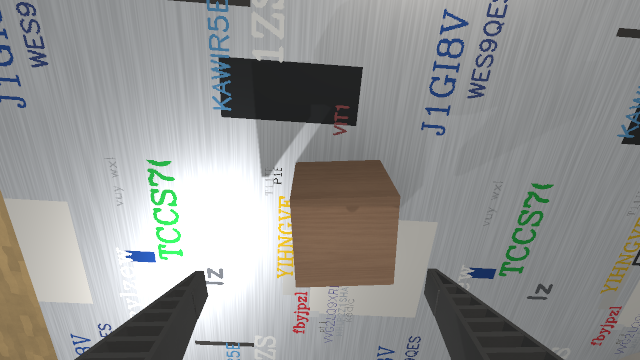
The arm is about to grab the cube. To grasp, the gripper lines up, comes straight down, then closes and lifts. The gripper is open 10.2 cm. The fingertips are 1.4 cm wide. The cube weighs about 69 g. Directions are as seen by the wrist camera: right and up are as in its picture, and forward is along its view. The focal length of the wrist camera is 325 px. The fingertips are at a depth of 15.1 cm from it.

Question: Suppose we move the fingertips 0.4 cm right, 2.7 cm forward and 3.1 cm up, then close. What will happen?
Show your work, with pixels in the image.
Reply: Open fingertips: [230, 211] and [416, 210]
Their height above the table: 2.0 cm
Way in: clear.
The fingers overlap it by 2.9 cm from their tips.
Width at the pads: 4.8 cm
Once gripped, the pads press on it head-on.
Weight: about 69 g
Center of mass: [341, 218], 0.3 cm horizontally from the middle of where it's gripped
The pads can hold that.
Answer: It's held firmly, and lifts cleanly.

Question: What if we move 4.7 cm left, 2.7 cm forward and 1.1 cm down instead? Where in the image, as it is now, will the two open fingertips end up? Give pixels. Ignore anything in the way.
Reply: [136, 288] and [323, 286]

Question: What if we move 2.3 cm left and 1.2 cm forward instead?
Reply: [168, 275] and [372, 273]
